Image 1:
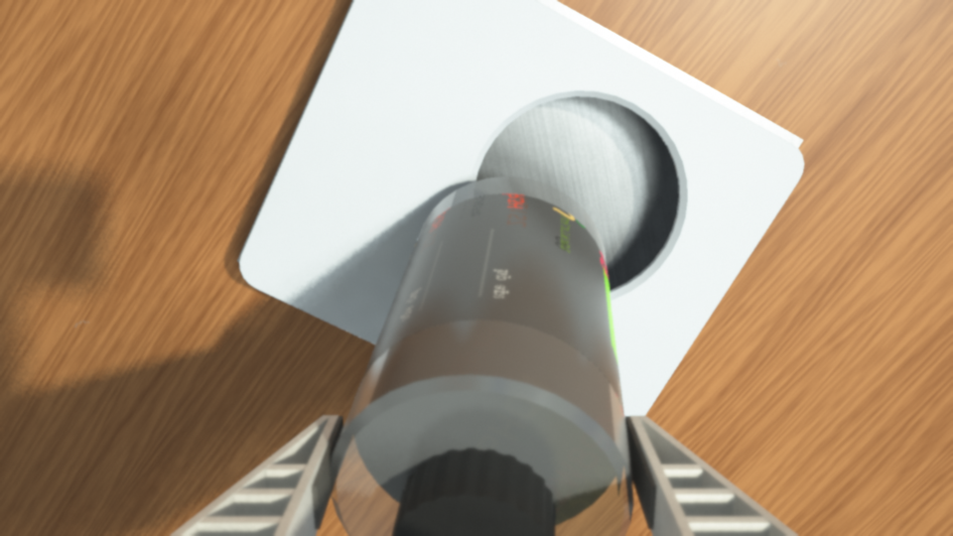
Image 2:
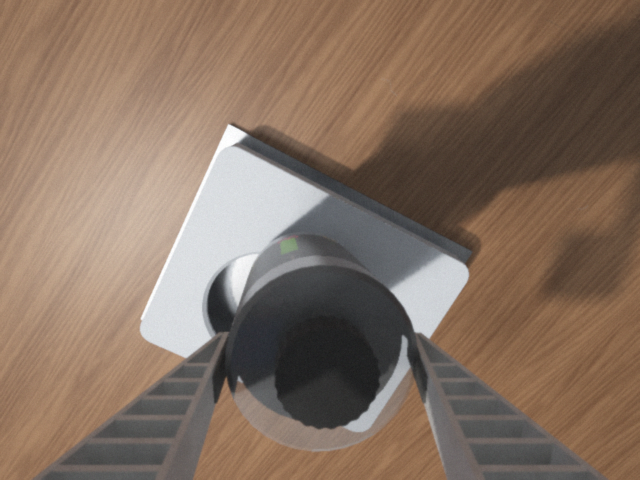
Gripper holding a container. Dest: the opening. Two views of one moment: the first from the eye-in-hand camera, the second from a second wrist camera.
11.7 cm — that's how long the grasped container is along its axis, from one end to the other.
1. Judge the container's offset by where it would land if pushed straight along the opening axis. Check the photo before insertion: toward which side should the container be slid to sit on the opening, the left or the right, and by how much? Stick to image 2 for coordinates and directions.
The left, 18.4 mm
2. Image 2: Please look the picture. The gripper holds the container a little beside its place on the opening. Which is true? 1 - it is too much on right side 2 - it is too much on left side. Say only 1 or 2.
1
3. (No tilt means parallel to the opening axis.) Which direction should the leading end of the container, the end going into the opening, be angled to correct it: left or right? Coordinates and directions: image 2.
right
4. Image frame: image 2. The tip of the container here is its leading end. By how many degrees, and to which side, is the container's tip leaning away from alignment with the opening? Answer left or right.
3 degrees, left
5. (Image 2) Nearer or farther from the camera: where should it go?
farther
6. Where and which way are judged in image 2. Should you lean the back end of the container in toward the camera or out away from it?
away
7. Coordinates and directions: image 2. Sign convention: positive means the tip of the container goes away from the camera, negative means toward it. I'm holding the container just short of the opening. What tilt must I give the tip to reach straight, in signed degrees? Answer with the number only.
-11
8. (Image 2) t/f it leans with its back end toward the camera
true
